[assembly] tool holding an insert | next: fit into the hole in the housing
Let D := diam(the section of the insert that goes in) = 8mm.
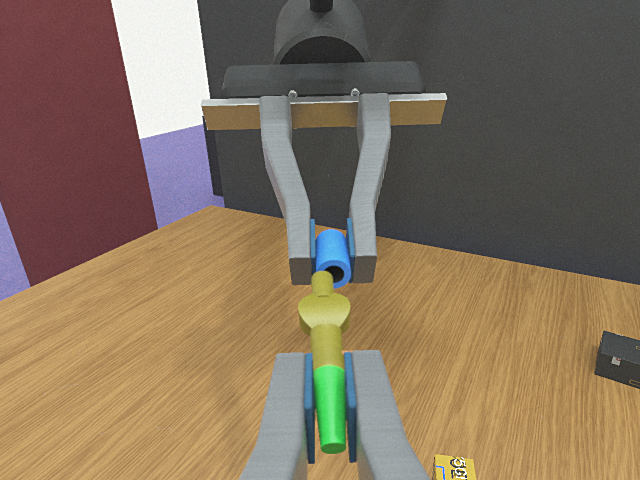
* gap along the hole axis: 0.44 cm
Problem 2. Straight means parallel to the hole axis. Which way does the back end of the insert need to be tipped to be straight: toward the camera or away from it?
The back end needs to be tipped toward the camera.
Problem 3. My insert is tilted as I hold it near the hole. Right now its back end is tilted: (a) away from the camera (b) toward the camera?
a
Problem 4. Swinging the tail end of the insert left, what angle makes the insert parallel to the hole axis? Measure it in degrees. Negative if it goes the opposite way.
1
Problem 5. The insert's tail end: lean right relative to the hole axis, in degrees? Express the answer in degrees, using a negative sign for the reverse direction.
1
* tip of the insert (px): (322, 278)
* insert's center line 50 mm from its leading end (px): (330, 402)
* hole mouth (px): (333, 274)
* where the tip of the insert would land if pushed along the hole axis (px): (321, 271)
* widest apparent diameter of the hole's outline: 22 px
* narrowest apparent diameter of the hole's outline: 18 px
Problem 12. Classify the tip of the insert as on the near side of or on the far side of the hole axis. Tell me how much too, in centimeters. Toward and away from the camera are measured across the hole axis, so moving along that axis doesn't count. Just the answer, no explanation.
near side, 0.18 cm
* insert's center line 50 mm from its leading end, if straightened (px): (326, 384)
